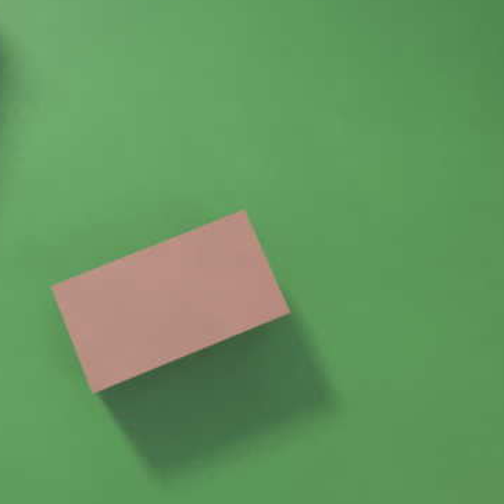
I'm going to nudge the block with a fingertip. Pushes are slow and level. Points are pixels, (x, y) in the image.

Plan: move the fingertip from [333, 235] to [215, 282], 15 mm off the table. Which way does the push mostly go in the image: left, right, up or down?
left

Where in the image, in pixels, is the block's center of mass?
[166, 302]

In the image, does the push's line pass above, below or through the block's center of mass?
Through it

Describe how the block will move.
It slides along with almost no turn.
